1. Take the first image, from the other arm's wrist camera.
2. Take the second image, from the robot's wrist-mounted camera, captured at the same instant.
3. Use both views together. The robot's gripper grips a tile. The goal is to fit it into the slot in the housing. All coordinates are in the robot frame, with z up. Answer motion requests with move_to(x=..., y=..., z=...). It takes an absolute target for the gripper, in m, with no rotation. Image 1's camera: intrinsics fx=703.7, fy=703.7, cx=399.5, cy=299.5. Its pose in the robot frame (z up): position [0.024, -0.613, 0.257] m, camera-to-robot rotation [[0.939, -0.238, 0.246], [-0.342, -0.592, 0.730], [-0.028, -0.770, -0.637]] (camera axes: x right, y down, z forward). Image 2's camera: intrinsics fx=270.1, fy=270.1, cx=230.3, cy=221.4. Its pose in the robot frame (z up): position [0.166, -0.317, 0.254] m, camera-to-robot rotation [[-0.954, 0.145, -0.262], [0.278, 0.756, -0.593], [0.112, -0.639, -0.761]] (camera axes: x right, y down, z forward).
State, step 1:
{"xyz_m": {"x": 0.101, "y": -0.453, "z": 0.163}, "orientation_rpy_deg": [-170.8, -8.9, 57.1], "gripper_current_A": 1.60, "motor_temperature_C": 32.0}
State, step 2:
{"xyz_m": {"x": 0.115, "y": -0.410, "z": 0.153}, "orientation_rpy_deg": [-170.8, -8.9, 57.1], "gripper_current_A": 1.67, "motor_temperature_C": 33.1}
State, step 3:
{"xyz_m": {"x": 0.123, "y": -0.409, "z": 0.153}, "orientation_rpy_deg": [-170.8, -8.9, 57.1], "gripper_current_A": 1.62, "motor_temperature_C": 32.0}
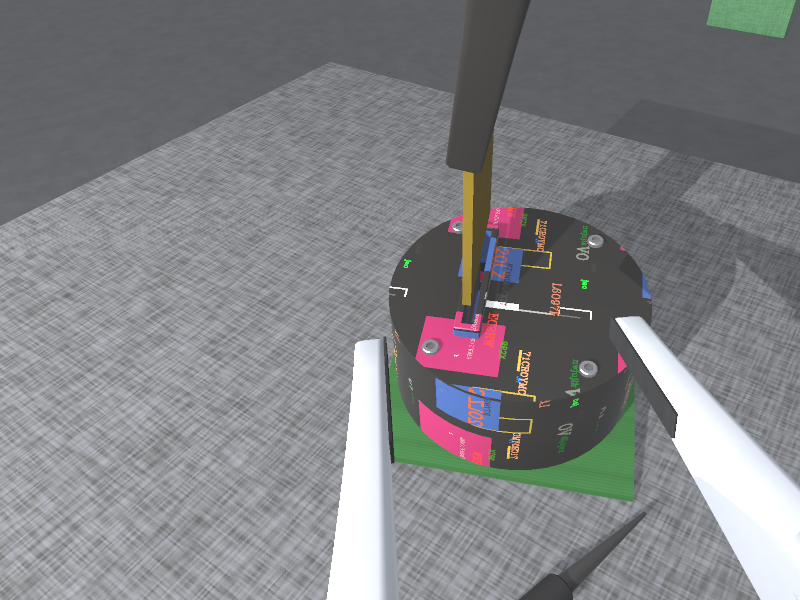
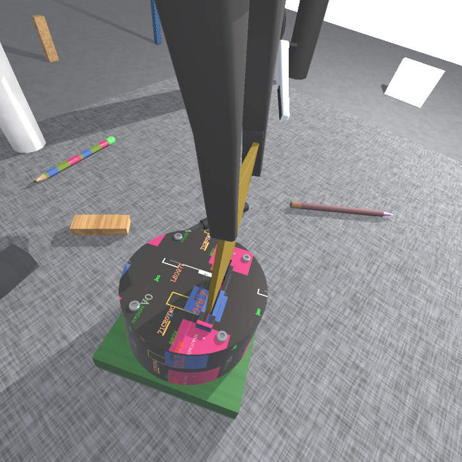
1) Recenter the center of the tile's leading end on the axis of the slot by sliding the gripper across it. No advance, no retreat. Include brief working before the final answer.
Now at {"x": 0.123, "y": -0.409, "z": 0.153}
Move by {"x": 0.001, "y": 0.000, "z": 0.000}
x: 0.123 + 0.001 = 0.124
y: -0.409 + 0.000 = -0.409
z: 0.153 + 0.000 = 0.153
So: move_to(x=0.124, y=-0.409, z=0.153)
